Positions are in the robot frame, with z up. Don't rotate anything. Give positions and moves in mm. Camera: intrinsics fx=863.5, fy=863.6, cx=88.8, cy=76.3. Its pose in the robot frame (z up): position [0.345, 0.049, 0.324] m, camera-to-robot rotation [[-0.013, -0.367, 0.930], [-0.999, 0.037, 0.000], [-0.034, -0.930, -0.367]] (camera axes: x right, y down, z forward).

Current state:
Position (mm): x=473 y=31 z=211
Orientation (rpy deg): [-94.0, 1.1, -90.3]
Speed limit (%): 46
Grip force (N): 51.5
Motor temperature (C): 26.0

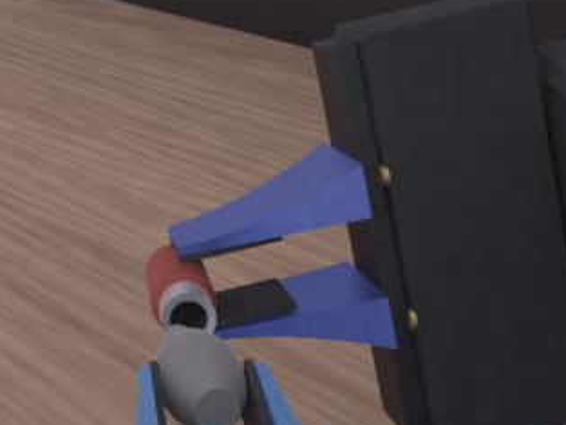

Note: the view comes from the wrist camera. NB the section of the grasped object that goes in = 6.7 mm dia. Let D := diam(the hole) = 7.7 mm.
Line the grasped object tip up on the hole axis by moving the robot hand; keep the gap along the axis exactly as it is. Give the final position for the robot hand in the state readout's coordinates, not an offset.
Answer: x=474 y=28 z=214

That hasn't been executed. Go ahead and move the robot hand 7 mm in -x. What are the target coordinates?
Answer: x=466 y=31 z=211
